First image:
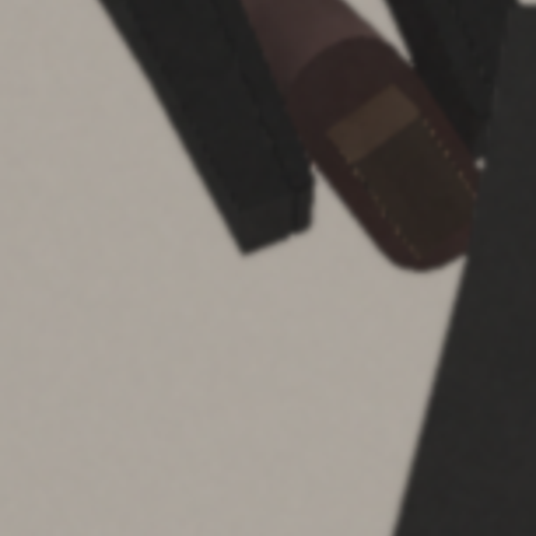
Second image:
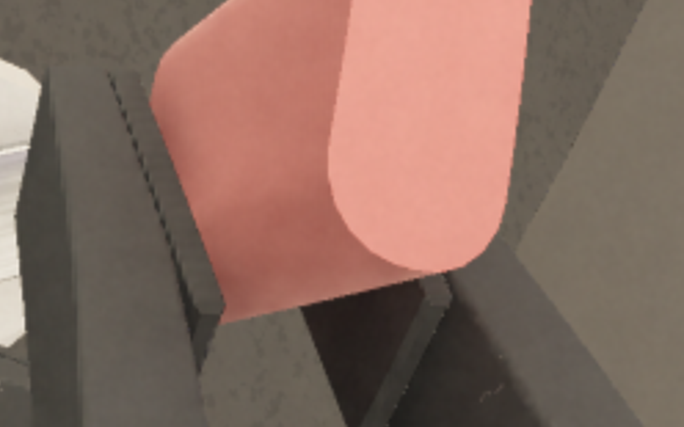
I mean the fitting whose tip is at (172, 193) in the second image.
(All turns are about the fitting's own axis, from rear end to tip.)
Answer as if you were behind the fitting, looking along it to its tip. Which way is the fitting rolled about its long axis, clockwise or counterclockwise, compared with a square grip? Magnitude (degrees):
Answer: 16.4° clockwise
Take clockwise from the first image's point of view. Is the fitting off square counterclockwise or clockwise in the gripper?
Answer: counterclockwise
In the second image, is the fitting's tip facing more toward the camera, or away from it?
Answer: away
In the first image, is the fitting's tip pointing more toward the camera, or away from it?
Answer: toward
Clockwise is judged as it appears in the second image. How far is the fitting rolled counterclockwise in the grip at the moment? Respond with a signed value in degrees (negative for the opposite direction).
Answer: -16.4
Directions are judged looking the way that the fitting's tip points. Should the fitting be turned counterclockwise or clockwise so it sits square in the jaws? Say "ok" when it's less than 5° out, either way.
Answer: counterclockwise
